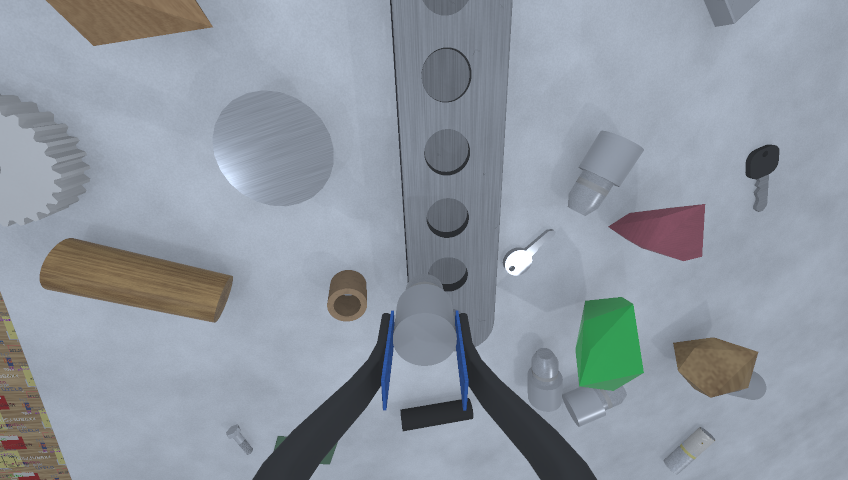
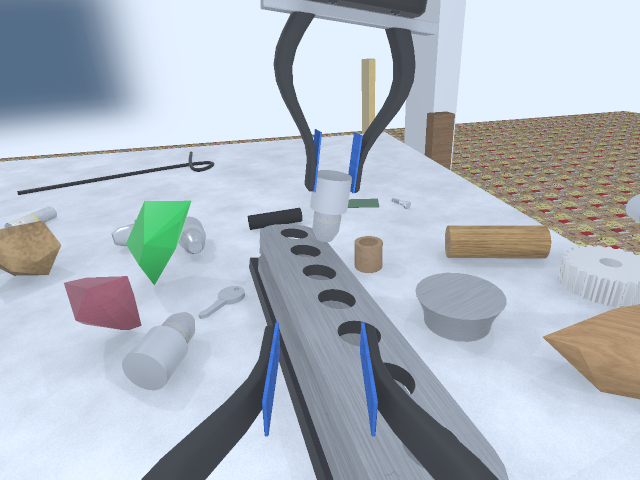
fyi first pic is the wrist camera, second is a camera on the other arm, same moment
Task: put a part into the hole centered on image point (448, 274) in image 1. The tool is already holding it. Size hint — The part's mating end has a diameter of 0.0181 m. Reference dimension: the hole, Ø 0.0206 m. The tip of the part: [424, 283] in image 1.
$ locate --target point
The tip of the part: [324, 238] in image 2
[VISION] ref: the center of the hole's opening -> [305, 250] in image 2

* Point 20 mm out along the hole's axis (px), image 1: [450, 296]
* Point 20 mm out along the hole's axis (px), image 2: [308, 223]
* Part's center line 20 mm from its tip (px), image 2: [328, 211]
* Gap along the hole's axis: 0.0089 m
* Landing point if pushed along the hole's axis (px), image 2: [323, 250]
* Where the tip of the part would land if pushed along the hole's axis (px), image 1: [424, 274]

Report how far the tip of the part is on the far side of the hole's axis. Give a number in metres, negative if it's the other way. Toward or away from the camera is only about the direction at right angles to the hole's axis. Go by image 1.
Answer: -0.0009

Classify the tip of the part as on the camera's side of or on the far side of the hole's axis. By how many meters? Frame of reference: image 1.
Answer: 0.0009 m to the camera's side

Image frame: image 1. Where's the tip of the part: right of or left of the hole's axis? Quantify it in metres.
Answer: 0.0122 m left

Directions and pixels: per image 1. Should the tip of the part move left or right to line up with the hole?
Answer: Right

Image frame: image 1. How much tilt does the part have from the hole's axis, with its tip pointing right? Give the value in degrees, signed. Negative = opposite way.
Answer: 0

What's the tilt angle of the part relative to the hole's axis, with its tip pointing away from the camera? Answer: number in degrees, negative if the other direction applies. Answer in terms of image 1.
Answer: 3

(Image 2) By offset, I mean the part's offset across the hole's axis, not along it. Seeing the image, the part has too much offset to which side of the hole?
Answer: The right

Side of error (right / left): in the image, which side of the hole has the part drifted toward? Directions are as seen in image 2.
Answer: Right

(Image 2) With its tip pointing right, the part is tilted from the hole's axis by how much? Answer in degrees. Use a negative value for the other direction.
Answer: -1

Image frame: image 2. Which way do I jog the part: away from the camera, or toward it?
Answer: toward

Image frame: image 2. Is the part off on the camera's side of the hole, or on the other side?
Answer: the other side
